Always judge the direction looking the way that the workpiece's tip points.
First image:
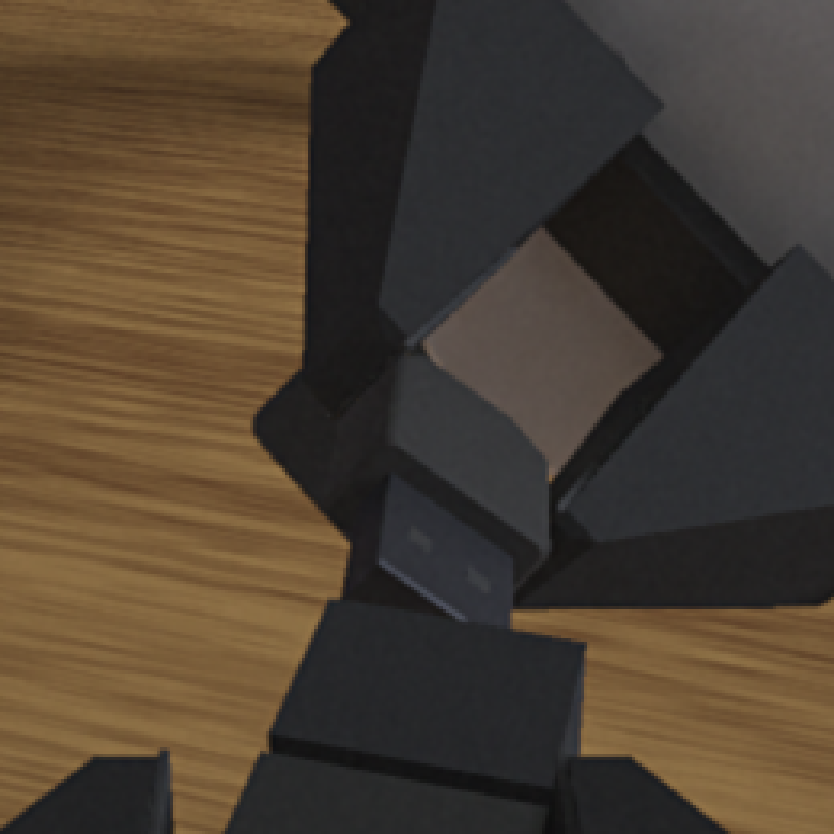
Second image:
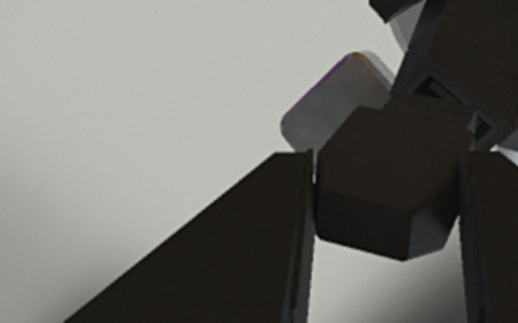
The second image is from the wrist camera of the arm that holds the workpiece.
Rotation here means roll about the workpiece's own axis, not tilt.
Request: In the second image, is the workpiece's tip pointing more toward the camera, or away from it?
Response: away
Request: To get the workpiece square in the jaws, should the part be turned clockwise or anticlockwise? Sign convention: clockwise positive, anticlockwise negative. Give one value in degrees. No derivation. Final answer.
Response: -5
